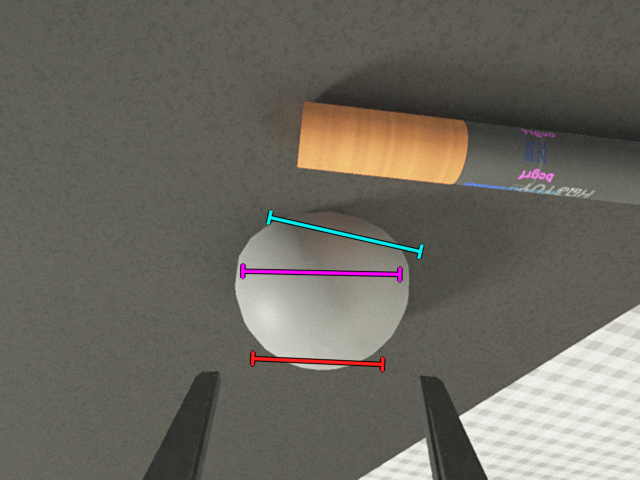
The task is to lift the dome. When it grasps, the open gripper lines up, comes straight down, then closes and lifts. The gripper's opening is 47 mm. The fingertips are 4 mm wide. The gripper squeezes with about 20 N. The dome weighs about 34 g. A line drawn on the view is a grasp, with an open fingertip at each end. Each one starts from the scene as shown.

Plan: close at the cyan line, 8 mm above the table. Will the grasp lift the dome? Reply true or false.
false

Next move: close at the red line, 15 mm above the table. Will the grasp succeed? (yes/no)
no
